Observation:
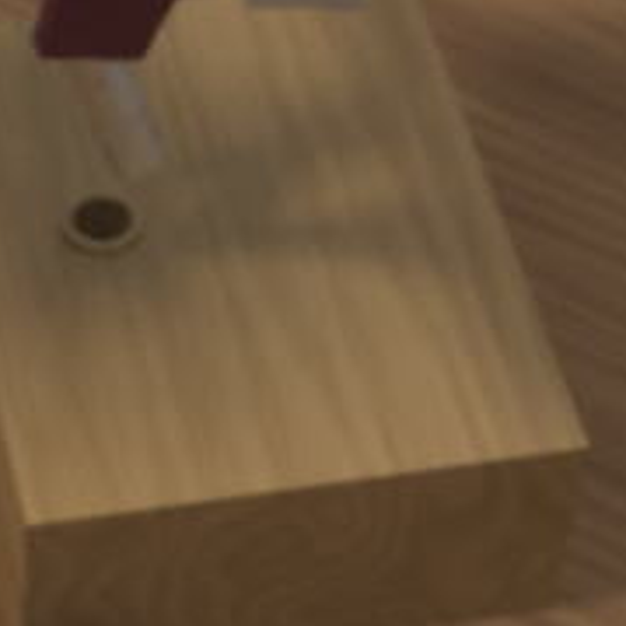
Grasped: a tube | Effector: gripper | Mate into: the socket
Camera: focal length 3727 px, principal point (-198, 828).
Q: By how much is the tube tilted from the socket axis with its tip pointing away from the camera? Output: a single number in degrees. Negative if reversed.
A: -2

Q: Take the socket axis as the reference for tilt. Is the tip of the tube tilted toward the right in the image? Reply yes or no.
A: yes

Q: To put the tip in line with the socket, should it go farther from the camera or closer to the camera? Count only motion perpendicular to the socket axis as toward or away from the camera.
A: farther

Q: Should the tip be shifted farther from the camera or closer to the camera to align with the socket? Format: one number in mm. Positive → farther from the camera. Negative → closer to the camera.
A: +5

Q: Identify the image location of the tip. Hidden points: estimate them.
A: (137, 157)

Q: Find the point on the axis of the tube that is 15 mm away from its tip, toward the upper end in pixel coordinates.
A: (102, 79)

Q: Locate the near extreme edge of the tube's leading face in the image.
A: (136, 178)

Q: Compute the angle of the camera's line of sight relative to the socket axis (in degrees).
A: 45°

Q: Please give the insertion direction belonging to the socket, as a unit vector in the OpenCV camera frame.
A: [0.03, 0.59, 0.81]

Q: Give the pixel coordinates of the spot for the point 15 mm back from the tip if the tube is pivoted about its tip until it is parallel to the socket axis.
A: (142, 77)

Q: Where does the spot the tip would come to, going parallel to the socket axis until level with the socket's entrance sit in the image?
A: (132, 242)

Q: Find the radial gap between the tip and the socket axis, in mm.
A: 6 mm
